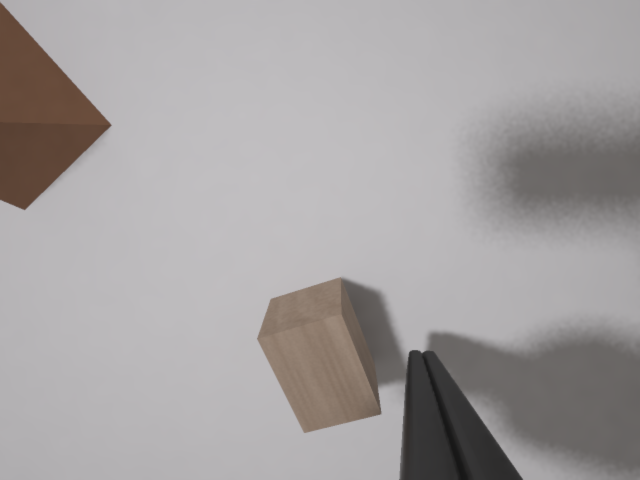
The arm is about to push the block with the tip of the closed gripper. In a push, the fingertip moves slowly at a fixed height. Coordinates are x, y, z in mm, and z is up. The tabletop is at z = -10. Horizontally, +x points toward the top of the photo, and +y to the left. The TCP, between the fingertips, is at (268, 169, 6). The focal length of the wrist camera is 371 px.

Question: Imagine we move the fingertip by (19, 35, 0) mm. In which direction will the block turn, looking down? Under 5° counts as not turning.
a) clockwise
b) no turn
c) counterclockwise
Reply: c

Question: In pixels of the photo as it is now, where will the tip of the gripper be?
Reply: (311, 311)

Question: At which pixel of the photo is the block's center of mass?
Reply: (322, 353)

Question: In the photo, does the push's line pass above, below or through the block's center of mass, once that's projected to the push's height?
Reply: Above it
